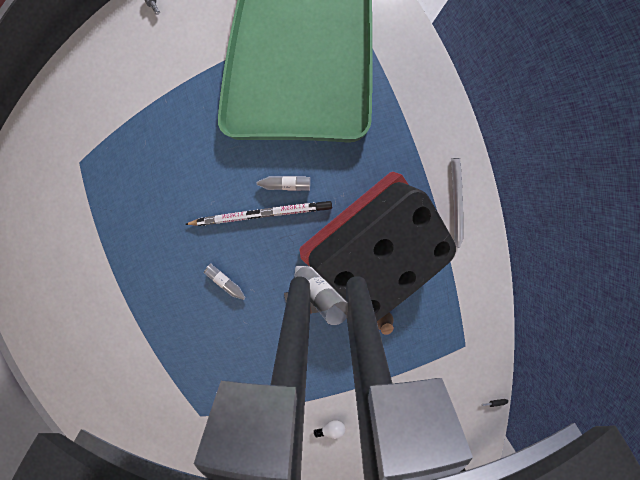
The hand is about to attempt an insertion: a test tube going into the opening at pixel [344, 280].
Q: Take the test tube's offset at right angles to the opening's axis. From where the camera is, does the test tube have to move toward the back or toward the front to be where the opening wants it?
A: back
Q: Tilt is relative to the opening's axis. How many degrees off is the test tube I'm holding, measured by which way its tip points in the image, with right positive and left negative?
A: -17°
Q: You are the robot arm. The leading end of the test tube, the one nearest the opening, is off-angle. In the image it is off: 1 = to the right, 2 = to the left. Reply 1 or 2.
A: 2
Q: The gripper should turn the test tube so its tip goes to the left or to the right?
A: So the tip goes to the right.
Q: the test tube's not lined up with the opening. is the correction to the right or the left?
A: to the right
